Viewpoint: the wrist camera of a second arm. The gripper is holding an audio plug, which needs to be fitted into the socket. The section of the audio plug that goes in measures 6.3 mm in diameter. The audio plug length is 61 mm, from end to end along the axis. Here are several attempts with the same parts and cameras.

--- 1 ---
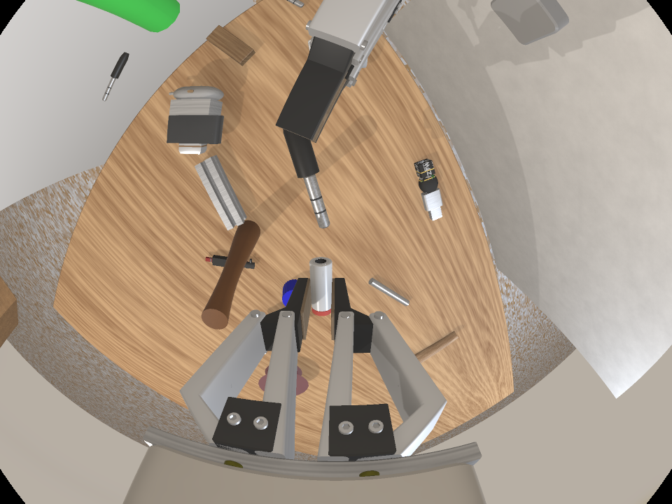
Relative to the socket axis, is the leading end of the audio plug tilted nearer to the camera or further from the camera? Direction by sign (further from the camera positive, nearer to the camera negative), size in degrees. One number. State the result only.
6.9
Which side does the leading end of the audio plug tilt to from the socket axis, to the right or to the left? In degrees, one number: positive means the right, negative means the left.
15.4
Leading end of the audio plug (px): [325, 226]
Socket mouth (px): [320, 261]
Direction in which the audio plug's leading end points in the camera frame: [0.26, 0.84, 0.48]

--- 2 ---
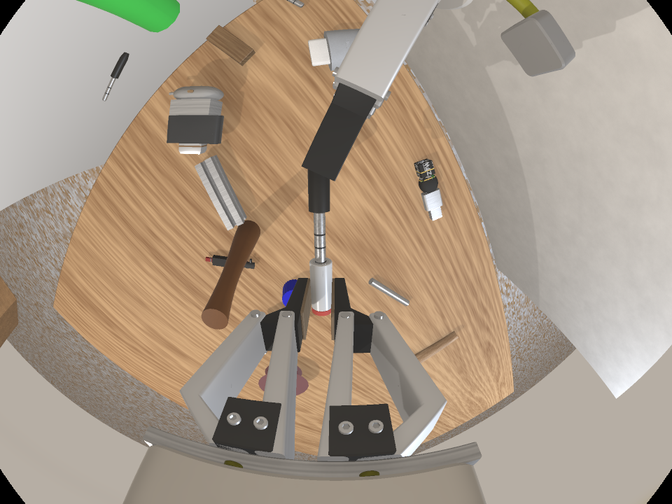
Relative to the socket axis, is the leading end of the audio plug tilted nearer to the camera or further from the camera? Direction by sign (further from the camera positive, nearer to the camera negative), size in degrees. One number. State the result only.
0.0
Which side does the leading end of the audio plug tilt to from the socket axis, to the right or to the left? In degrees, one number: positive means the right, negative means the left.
0.0
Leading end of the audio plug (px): [320, 261]
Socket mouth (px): [320, 261]
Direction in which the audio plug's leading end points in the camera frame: [0.00, 0.93, 0.37]

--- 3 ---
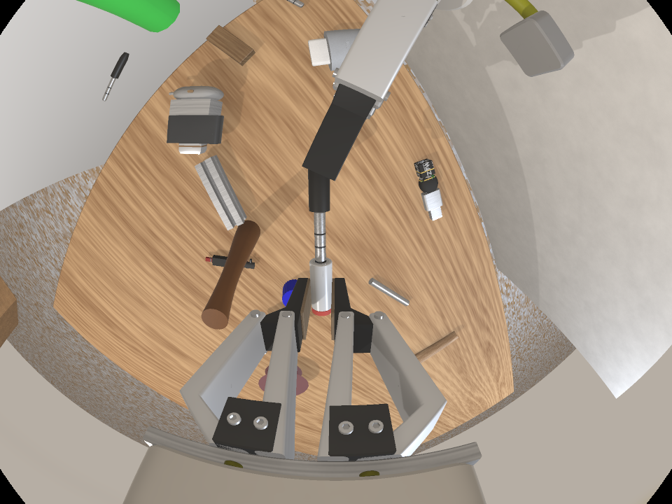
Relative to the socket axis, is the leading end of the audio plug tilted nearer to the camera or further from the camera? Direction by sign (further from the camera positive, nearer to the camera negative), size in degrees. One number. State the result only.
0.0
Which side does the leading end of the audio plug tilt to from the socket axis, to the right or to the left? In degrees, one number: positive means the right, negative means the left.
0.0
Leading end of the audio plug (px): [320, 260]
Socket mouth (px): [320, 261]
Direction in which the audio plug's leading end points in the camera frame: [0.00, 0.93, 0.37]

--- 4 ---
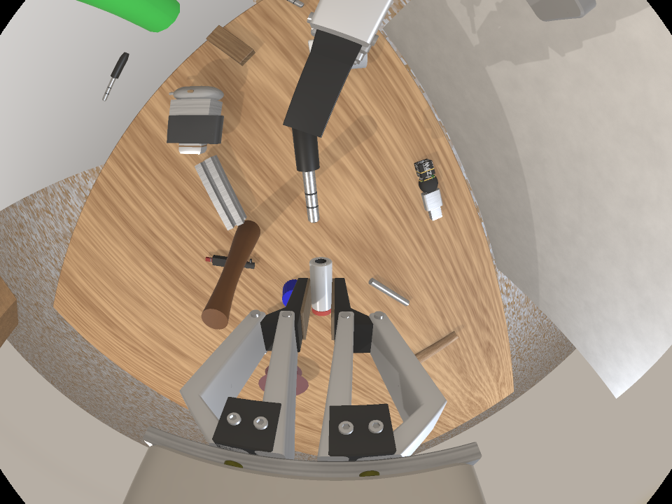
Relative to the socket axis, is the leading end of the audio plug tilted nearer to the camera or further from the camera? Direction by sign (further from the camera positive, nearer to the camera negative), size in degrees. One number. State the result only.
13.4
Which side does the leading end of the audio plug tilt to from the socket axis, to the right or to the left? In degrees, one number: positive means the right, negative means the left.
4.3
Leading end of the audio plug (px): [314, 220]
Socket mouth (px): [320, 261]
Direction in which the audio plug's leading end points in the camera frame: [0.06, 0.81, 0.58]
